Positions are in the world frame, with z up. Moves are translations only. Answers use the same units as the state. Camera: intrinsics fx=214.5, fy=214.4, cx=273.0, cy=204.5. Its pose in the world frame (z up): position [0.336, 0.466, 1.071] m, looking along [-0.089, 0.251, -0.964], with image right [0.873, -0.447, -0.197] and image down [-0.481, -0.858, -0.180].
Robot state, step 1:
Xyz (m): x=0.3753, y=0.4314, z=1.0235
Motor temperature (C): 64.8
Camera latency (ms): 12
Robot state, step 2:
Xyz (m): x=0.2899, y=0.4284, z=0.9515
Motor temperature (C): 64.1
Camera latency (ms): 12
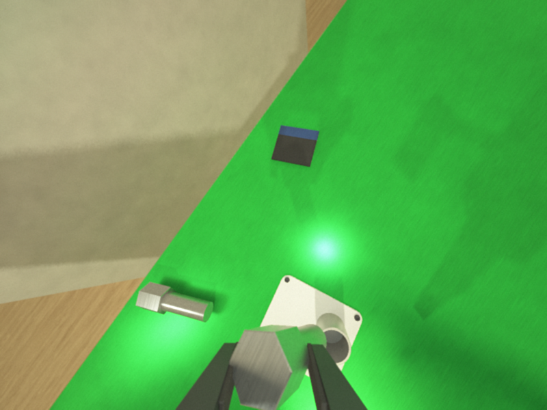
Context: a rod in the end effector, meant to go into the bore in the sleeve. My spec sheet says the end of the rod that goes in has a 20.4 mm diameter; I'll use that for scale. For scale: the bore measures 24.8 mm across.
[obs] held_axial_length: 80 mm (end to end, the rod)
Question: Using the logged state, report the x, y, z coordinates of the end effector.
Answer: x=0.2899, y=0.4284, z=0.9515
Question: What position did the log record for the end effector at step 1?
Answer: x=0.3753, y=0.4314, z=1.0235
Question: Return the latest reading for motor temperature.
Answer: 64.1 C
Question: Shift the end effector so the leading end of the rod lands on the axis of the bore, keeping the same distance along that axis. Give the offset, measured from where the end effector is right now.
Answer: x=0.0073, y=-0.0203, z=0.0000
